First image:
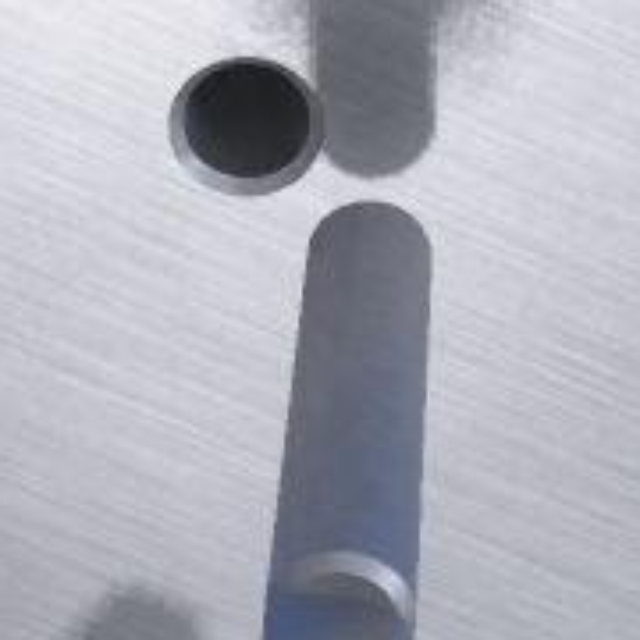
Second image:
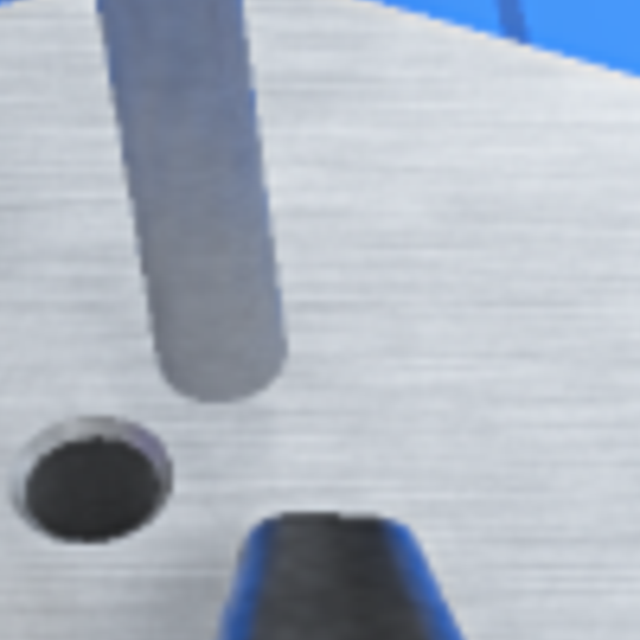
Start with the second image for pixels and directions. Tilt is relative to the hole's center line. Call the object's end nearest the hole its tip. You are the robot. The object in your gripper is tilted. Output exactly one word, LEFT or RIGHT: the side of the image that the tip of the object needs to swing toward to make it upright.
LEFT

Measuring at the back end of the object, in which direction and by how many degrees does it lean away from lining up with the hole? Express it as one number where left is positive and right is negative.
+3°

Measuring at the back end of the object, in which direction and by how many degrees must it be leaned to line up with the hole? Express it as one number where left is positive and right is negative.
-3°

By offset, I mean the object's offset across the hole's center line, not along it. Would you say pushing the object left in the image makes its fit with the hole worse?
No

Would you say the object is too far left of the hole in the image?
No

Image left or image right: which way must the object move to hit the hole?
Image left
